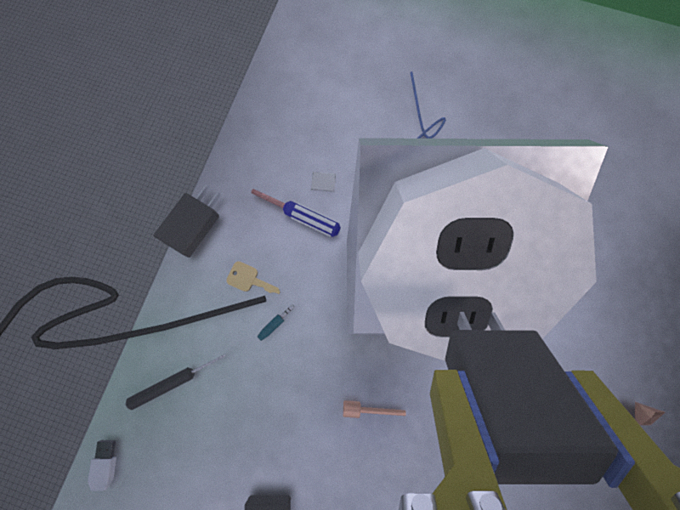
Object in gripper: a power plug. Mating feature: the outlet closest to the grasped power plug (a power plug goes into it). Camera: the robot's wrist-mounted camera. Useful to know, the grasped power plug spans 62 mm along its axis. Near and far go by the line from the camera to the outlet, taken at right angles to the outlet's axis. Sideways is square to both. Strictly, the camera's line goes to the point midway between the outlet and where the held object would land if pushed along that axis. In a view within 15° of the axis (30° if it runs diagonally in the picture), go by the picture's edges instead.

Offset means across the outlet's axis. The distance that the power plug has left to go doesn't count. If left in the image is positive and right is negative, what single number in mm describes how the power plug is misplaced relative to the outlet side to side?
-6.5 mm
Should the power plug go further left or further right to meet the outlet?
left
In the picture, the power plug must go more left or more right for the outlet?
More left
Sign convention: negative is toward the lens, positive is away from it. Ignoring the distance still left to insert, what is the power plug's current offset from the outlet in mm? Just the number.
-5.5
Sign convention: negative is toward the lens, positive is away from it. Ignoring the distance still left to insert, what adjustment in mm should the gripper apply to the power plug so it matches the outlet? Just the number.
5.5
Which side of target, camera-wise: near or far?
Near.
